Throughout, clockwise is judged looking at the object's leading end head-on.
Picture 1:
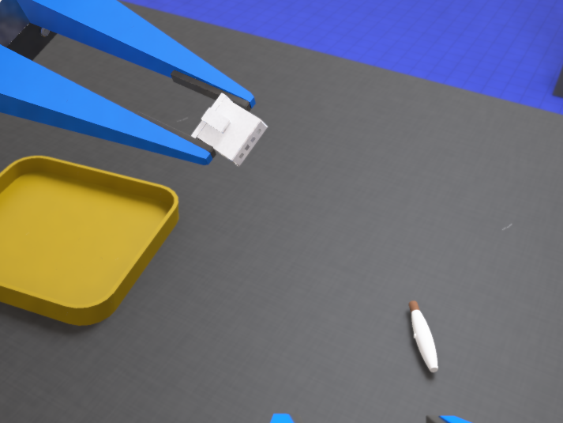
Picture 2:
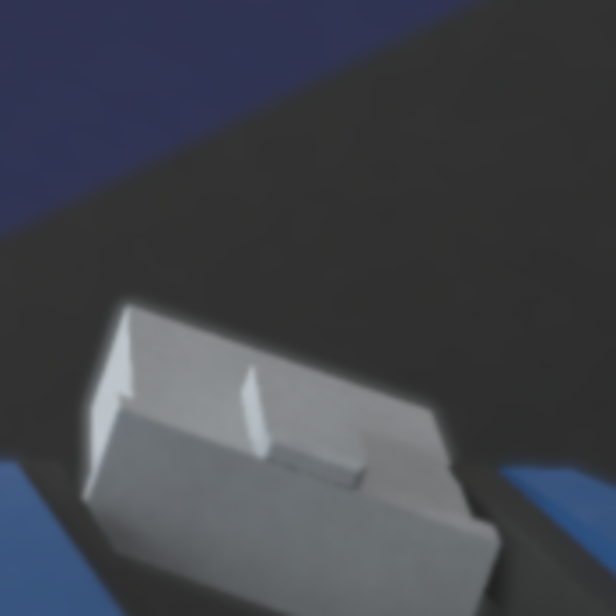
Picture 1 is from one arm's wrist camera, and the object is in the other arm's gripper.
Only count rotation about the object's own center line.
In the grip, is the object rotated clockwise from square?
No

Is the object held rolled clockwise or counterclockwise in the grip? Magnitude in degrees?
Counterclockwise, 17 deg

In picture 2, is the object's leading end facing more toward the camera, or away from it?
Away
